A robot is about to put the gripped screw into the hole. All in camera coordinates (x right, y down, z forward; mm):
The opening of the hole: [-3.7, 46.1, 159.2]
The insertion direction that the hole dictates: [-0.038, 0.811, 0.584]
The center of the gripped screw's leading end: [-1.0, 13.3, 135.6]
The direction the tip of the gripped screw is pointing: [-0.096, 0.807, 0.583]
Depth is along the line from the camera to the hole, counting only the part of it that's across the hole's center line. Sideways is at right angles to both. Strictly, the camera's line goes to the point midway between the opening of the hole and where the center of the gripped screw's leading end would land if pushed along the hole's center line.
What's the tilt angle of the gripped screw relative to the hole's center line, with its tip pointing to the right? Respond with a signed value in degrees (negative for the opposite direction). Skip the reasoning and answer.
-3
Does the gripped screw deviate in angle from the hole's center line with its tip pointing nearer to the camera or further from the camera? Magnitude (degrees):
0°
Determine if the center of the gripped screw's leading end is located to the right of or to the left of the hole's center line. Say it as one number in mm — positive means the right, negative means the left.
1
